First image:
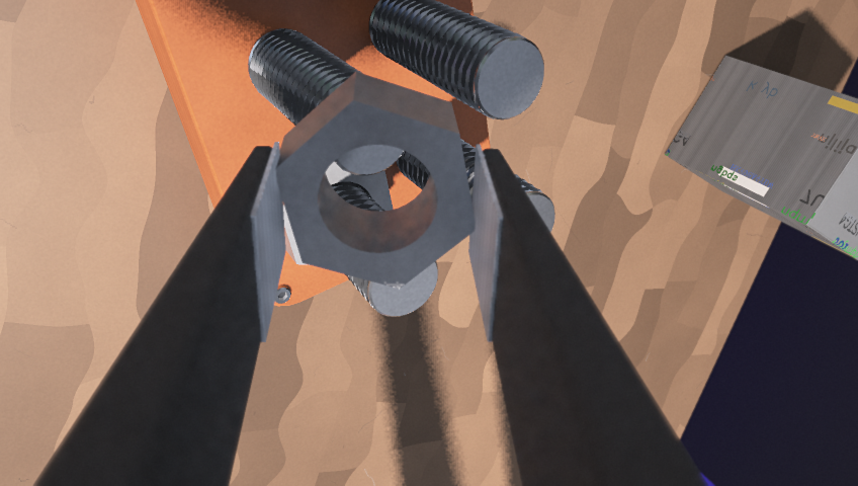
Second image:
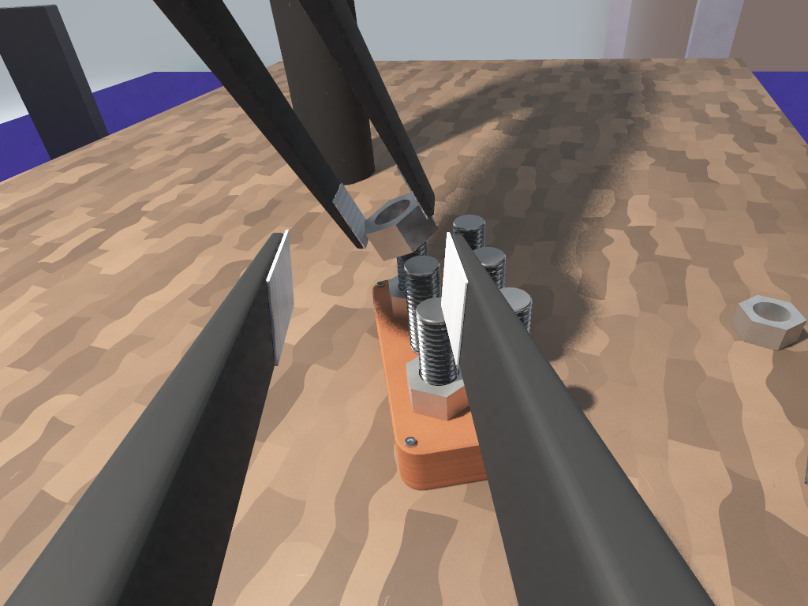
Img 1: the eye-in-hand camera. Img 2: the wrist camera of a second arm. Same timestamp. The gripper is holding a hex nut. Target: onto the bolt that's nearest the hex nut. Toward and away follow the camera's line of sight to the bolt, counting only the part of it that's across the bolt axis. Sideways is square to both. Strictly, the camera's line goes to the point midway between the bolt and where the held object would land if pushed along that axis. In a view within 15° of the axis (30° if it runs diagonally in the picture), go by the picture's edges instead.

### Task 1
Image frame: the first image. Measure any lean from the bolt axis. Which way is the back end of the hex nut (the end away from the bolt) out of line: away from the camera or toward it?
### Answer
Toward it
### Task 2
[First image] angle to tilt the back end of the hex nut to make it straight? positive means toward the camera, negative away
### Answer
-20°
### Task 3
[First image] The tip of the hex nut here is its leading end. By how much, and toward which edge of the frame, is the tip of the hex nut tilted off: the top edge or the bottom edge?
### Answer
17° toward the top edge
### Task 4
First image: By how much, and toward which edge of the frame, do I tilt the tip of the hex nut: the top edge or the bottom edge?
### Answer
17° toward the bottom edge
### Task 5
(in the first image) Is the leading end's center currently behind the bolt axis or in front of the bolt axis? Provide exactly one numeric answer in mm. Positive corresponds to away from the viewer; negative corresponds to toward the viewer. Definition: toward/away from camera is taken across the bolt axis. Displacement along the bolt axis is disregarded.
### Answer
-4
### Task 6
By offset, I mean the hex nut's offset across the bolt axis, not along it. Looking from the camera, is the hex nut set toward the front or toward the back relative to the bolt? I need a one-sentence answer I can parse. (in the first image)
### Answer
It is set toward the front.
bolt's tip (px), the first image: (372, 134)
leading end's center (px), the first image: (378, 163)
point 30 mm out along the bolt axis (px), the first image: (463, 206)
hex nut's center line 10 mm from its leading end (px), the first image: (378, 190)
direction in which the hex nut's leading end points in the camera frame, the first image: [-0.06, -0.48, 0.88]
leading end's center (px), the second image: (408, 238)
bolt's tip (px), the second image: (421, 264)
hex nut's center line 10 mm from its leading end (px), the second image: (396, 219)
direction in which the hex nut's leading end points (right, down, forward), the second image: [0.50, 0.73, 0.47]
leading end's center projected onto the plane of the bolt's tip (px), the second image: (410, 263)
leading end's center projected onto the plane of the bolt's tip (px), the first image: (346, 136)
